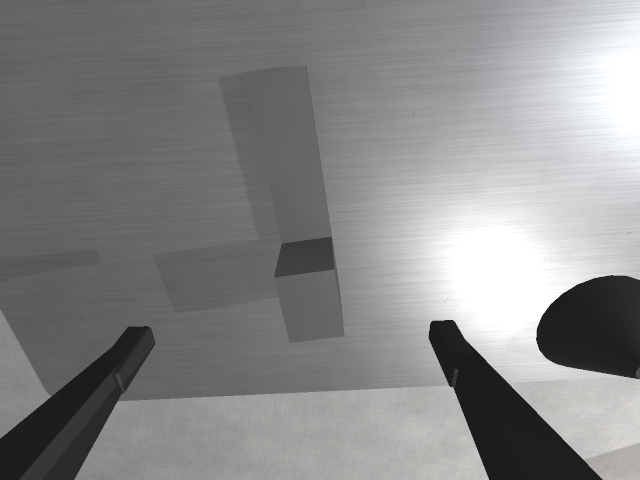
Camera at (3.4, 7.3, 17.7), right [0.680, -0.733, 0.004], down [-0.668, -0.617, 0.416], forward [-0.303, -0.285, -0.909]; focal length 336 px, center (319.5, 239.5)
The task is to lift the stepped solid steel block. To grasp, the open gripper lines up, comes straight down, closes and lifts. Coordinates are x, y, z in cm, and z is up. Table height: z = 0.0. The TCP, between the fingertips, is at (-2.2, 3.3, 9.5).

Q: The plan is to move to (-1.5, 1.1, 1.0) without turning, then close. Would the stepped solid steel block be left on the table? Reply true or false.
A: false

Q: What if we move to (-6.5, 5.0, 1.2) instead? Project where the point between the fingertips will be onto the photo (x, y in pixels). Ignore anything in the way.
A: (229, 261)

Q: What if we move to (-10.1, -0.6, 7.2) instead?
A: (248, 442)
